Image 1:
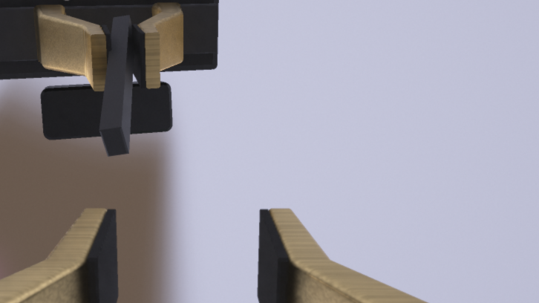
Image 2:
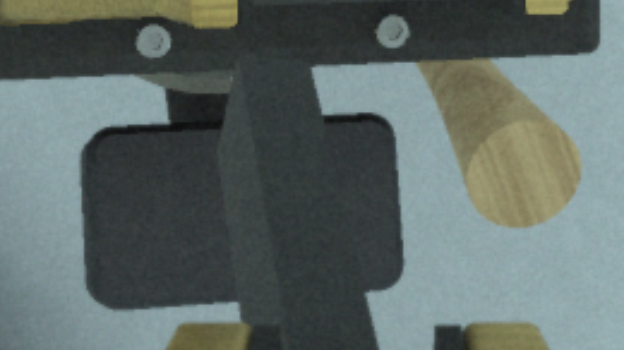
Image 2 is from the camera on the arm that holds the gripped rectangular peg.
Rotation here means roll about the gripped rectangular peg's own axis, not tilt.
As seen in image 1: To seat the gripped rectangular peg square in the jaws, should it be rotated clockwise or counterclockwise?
clockwise
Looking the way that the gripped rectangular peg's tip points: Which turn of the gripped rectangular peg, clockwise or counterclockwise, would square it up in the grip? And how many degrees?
counterclockwise, 13°
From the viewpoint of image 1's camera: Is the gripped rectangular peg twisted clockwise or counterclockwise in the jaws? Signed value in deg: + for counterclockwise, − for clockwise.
13
